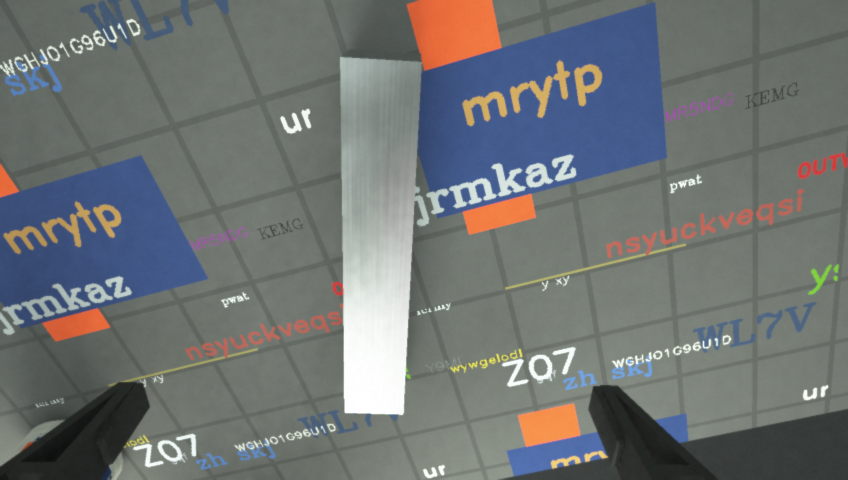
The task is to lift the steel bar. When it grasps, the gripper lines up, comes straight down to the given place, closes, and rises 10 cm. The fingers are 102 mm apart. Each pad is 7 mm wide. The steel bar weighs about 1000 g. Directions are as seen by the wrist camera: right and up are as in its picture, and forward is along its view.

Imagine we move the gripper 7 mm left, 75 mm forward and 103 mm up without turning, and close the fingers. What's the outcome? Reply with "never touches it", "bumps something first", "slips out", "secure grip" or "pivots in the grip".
pivots in the grip
